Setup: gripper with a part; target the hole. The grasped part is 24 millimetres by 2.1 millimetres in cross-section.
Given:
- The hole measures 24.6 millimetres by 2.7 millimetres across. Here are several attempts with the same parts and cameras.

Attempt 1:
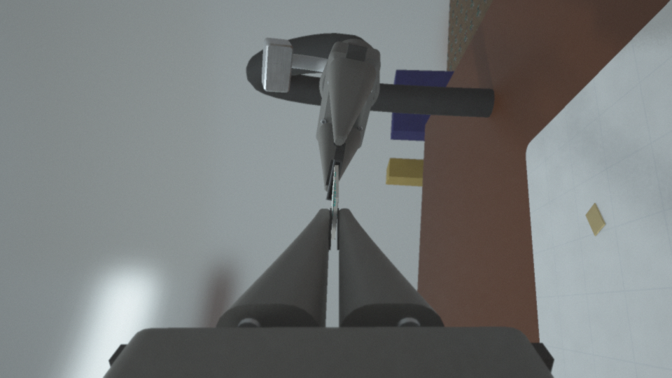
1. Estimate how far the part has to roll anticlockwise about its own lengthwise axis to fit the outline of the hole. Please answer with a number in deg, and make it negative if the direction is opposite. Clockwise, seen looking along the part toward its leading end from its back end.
-6.3
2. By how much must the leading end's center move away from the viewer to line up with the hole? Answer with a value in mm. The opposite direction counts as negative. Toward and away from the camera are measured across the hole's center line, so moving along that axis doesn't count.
2.1
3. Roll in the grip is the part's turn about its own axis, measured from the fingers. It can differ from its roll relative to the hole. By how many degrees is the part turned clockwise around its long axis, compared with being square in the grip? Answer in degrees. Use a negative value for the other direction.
4.7
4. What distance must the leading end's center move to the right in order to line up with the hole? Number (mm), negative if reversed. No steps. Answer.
-0.8
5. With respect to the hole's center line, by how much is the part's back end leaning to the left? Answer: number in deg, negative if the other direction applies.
-4.6
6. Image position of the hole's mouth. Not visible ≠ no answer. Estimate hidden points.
(334, 181)

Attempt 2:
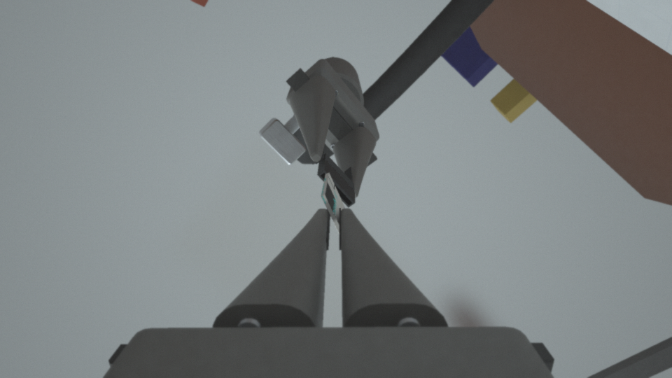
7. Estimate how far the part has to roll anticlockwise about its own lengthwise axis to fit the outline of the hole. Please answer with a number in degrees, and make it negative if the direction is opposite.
16.4
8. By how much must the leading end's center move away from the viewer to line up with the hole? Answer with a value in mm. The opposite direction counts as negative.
0.1
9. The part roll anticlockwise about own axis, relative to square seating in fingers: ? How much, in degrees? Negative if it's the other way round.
22.4
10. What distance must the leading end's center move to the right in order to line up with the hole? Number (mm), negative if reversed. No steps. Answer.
0.3
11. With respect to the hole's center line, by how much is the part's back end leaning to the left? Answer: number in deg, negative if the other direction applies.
1.7
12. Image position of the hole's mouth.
(336, 189)

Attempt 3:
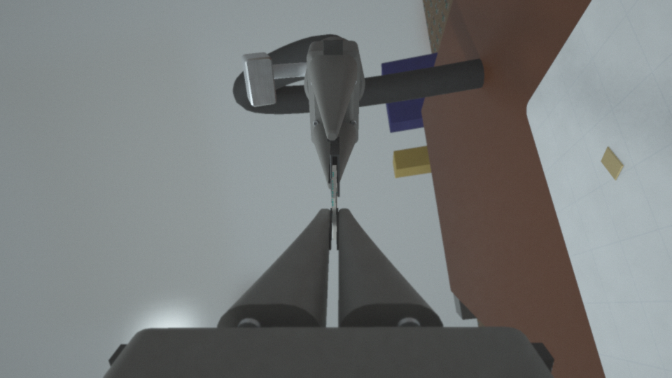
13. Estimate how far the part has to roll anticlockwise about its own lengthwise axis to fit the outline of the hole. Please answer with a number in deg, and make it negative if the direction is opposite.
-0.7
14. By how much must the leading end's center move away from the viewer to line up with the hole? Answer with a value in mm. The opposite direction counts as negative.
-2.2
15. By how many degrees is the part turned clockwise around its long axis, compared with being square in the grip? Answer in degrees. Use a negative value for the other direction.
-0.7
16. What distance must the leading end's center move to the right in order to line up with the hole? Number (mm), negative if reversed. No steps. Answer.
0.0
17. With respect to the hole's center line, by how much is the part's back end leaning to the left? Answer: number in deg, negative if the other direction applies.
0.0
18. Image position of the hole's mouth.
(335, 176)

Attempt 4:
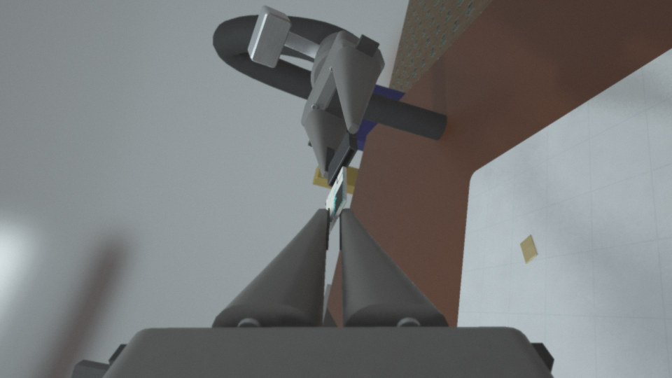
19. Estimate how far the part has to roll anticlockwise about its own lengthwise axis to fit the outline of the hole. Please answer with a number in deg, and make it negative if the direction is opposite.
-3.5
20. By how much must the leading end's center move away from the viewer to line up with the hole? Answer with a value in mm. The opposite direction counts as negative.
-6.5
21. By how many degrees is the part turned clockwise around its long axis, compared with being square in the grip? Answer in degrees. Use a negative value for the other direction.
23.3
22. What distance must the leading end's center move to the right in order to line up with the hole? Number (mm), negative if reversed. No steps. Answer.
3.6
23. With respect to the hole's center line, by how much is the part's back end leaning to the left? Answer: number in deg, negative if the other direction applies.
0.6
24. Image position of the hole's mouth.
(342, 168)

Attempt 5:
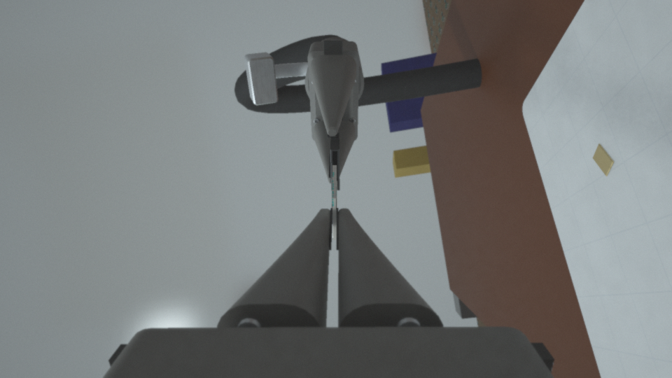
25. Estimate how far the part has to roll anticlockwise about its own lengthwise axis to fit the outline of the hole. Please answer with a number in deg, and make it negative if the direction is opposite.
0.0
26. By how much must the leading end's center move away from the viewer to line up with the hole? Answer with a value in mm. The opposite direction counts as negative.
0.0
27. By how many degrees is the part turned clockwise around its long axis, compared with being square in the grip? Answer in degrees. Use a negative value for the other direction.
0.0
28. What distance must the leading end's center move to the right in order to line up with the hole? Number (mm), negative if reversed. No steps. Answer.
0.0
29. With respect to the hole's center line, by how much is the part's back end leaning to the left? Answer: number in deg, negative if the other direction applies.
0.0
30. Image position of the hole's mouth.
(335, 170)

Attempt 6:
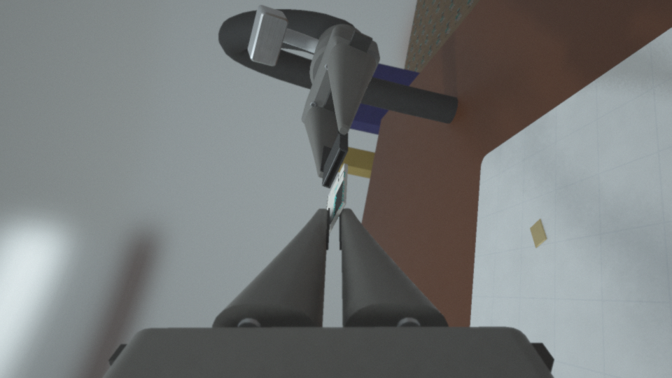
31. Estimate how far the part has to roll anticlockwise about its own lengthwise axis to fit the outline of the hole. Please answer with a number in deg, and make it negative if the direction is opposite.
-0.2
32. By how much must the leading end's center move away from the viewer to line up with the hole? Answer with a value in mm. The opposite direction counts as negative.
-0.2
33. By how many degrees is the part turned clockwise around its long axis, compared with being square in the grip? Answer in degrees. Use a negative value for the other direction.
22.5
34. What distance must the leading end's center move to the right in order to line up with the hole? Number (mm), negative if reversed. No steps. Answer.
-2.0
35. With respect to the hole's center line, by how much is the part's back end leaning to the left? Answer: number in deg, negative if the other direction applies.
1.5
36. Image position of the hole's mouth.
(334, 169)
